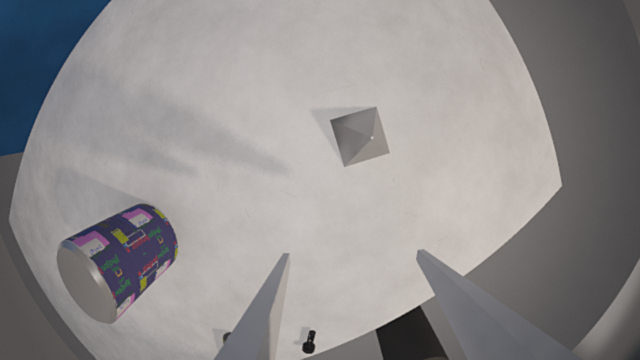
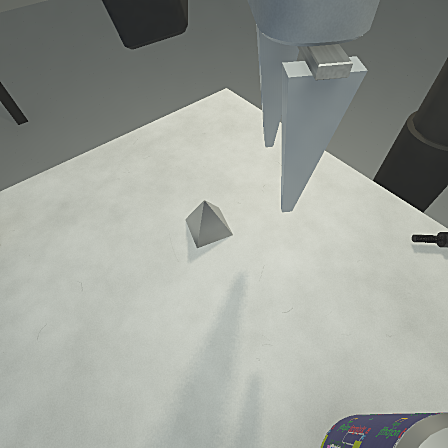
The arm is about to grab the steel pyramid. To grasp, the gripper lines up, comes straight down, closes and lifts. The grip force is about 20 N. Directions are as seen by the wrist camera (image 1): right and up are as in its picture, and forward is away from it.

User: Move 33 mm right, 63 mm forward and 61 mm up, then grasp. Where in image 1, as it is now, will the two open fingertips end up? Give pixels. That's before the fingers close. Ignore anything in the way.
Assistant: (341, 154) and (424, 156)

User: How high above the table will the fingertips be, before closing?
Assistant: 11 mm

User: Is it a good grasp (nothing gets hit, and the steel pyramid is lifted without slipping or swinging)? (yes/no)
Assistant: no
